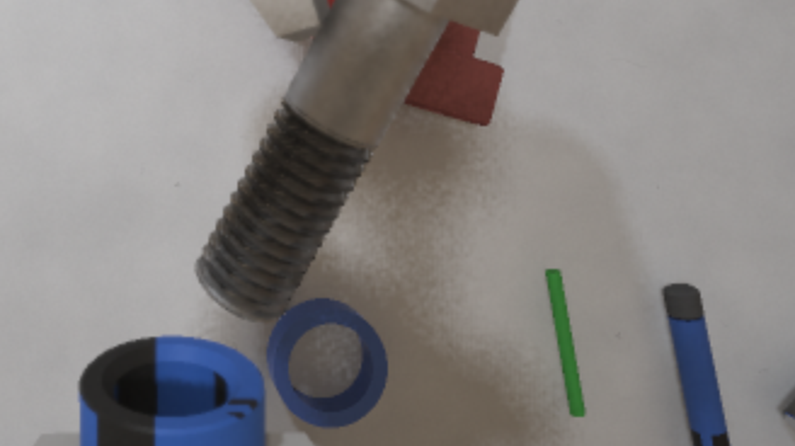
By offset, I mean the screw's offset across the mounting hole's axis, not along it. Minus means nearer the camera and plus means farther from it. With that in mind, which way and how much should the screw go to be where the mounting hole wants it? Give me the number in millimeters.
-4.9 mm
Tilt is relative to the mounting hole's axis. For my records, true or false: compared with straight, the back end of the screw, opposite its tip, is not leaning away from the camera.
True
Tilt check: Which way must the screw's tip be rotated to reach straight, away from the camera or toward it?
The tip must be rotated 10° toward the camera.
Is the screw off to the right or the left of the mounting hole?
It's off to the right.
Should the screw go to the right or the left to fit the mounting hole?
It should go to the left.
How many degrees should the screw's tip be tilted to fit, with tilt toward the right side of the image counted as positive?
27°
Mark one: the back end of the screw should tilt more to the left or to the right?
left
